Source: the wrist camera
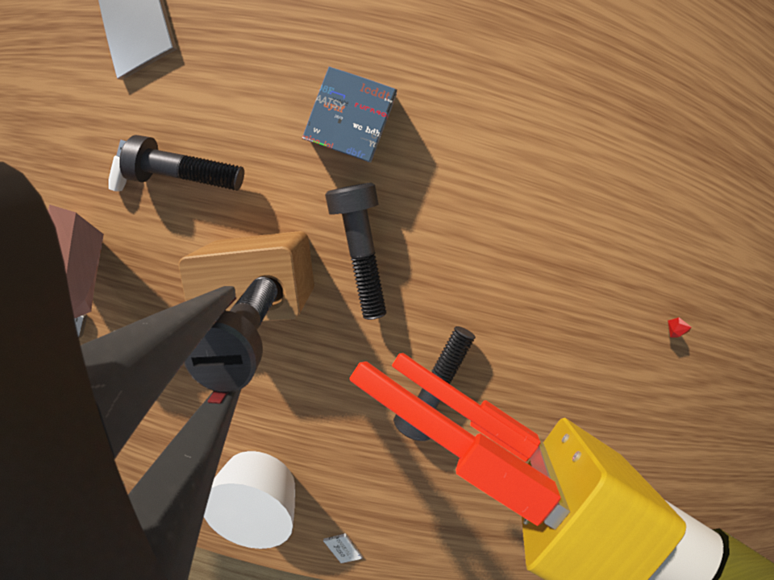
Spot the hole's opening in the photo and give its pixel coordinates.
(268, 292)
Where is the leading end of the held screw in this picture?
(263, 290)
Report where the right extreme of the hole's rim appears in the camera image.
(282, 292)
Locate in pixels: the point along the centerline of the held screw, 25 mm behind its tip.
(252, 306)
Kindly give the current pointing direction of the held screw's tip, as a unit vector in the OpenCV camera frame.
[-0.03, -0.32, 0.95]
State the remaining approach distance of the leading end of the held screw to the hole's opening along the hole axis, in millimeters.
3 mm
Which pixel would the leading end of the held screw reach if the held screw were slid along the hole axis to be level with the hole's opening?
(265, 288)
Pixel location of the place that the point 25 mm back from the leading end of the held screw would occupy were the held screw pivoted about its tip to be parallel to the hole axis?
(250, 305)
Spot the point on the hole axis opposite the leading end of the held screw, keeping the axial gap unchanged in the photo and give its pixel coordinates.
(266, 294)
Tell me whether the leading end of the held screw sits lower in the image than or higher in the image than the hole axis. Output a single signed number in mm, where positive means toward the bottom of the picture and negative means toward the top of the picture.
-2
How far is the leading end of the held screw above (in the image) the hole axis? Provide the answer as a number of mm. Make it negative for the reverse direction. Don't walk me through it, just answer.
2
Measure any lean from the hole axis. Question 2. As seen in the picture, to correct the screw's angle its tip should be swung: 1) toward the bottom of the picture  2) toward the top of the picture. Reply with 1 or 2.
1
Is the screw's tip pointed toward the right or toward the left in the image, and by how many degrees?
Toward the left, 2°
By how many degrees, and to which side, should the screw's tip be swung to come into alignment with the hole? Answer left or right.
2 degrees, right
